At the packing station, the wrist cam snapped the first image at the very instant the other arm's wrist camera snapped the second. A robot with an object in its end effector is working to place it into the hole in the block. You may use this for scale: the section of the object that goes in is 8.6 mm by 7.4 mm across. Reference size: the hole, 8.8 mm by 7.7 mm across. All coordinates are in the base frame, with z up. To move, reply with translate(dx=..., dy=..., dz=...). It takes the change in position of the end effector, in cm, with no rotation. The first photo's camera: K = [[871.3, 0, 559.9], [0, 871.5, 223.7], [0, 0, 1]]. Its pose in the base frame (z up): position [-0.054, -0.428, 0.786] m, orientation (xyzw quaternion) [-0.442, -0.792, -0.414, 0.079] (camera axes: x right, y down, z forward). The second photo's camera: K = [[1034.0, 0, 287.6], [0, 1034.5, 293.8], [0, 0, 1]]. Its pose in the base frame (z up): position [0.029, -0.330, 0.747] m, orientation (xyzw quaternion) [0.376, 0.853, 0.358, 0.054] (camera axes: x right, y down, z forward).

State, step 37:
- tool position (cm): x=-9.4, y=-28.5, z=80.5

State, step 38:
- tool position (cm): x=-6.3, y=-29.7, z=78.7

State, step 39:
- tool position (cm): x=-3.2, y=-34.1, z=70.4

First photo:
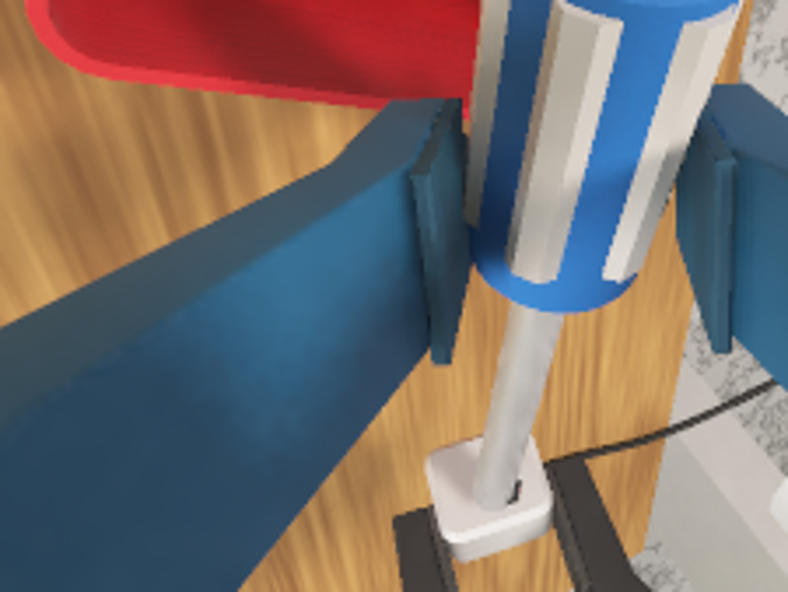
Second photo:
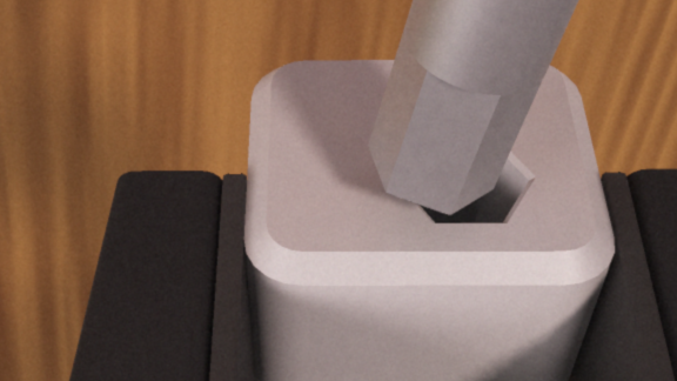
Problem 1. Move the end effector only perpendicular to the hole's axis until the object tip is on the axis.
translate(dx=-0.2, dy=0.2, dz=-0.1)

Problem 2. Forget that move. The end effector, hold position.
translate(dx=0.0, dy=0.0, dz=0.0)
